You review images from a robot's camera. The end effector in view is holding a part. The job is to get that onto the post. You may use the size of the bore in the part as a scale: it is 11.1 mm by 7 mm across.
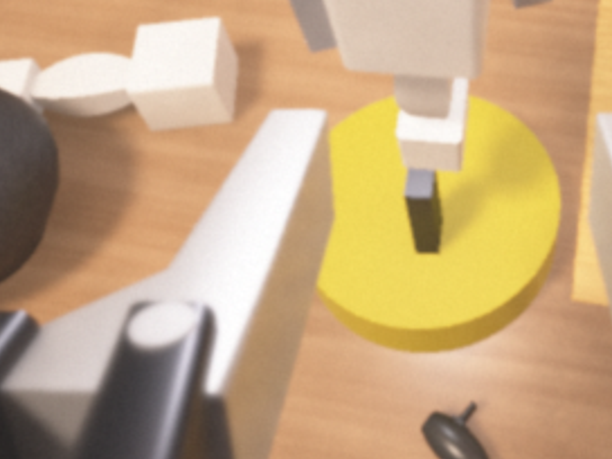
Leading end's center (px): (436, 135)
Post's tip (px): (419, 177)
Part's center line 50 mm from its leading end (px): (423, 17)
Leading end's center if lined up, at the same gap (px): (415, 152)
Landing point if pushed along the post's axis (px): (439, 161)
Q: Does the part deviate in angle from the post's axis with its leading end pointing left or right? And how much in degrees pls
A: 0°
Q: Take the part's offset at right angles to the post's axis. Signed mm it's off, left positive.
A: -5.6 mm
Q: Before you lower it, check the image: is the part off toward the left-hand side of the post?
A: No
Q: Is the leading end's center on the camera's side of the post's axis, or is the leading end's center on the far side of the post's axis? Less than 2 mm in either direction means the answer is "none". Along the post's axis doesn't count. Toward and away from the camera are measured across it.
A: Far side
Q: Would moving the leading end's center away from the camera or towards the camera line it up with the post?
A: Towards
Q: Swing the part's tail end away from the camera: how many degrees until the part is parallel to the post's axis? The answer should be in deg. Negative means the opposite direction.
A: 9
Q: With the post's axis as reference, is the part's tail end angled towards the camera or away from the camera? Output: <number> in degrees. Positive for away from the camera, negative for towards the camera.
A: -9
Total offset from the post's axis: 6.7 mm
